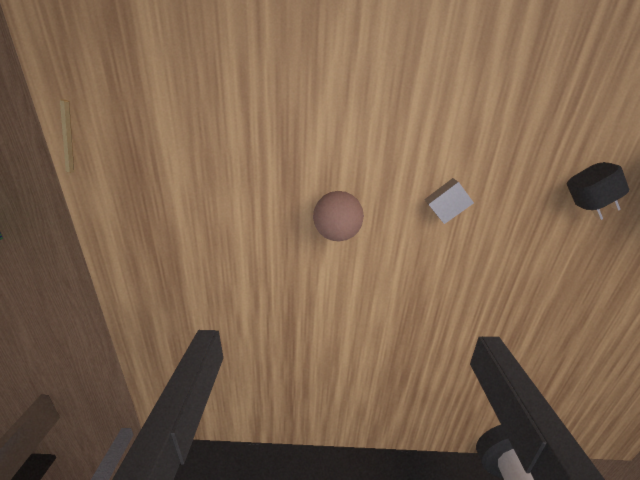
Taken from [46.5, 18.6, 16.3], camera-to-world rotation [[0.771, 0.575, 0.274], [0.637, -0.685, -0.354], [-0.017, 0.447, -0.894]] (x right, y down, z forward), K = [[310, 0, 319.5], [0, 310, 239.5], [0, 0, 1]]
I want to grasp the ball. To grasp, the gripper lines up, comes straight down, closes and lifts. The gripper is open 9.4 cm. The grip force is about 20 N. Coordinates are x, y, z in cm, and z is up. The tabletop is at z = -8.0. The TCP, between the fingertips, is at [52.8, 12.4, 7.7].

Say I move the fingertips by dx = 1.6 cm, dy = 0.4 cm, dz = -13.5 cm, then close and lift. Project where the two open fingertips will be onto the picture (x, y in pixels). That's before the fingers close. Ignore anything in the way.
[294, 220] and [416, 222]

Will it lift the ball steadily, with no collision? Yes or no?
Yes
